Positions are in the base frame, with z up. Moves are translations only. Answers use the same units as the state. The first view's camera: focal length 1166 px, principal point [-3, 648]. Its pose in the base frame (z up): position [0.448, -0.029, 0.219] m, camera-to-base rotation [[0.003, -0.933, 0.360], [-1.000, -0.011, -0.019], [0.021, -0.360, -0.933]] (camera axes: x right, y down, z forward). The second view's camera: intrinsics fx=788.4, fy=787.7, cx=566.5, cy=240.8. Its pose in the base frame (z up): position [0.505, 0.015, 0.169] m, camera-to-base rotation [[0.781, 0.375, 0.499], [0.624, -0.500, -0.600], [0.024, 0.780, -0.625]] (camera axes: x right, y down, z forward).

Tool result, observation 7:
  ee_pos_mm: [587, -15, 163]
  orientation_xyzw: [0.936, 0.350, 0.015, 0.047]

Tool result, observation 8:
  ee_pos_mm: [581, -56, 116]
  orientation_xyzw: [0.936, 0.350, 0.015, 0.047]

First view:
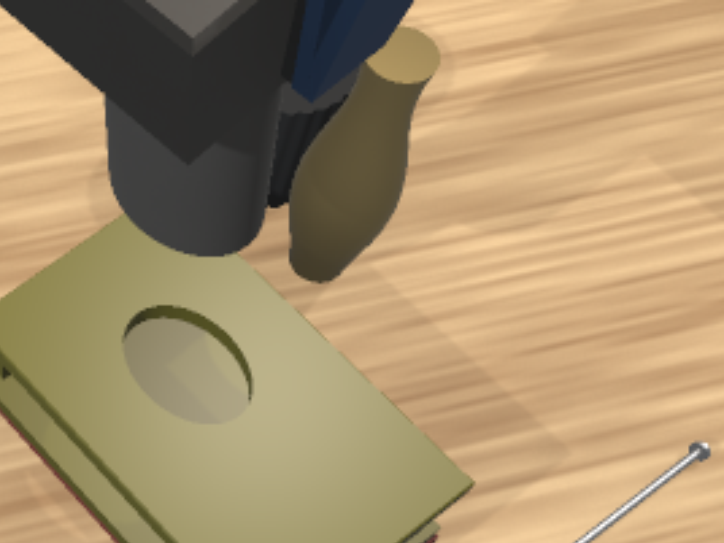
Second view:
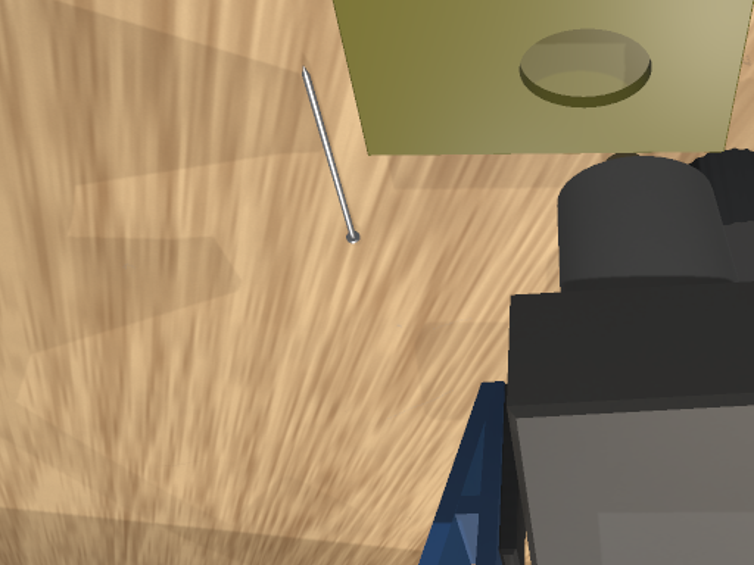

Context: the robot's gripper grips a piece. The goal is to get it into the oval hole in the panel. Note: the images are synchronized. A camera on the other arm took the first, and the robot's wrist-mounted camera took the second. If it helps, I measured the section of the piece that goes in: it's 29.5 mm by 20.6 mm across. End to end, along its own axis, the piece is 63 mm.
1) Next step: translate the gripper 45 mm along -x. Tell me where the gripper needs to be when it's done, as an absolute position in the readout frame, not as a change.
[536, -56, 116]

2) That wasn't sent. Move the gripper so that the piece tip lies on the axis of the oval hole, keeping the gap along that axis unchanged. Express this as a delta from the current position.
[-6, -5, 0]
